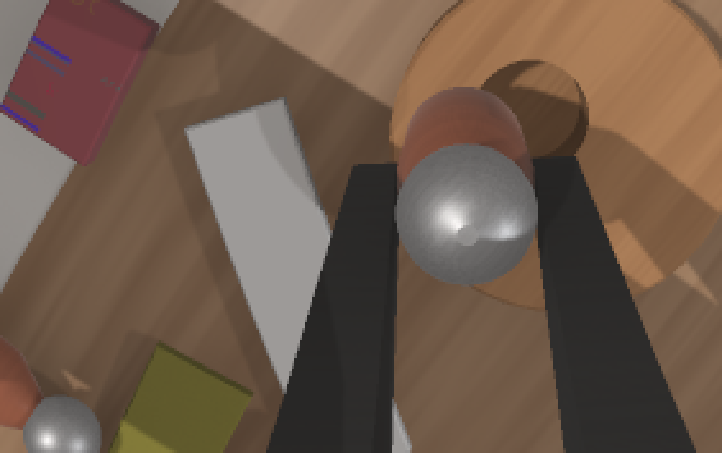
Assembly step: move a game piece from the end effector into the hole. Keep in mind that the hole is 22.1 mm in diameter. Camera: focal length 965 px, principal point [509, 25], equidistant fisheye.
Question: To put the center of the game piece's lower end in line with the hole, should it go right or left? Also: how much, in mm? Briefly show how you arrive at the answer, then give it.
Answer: Leading end at [463, 144], hole at [530, 118]
Gap along the axis ≈ 10.4 mm
Pushed straight in, it lands at [463, 133]
Its miss has a component of 66.8 px left
Scale that way ≈ 5.32 px/mm
Offset = 66.8 / 5.32 = 12.6 mm
So: right, 12.6 mm

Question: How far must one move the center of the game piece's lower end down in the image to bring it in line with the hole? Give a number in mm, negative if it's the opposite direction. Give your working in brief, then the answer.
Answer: Leading end at [463, 144], hole at [530, 118]
Gap along the axis ≈ 10.4 mm
Pushed straight in, it lands at [463, 133]
Its miss has a component of 14.6 px down in the image
Scale that way ≈ 5.22 px/mm
Offset = 14.6 / 5.22 = 2.8 mm
So: -2.8

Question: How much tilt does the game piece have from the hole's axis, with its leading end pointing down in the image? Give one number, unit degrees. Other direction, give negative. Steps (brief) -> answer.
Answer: Leading end at [463, 144]
50 mm back along its center line: [467, 227]
If it were straight, that would be at [464, 223]
The difference has a component of 4.0 px down in the image
At about 7.53 px/mm, that's 4.0 / 7.53 = 0.5 mm
Its rear end leans asin(0.5 / 50) = 1° that way, so its leading end points up in the image
So: -1
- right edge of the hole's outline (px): [588, 117]
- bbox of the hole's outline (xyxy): [471, 60, 588, 175]
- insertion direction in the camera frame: [-0.05, -0.08, 1.00]
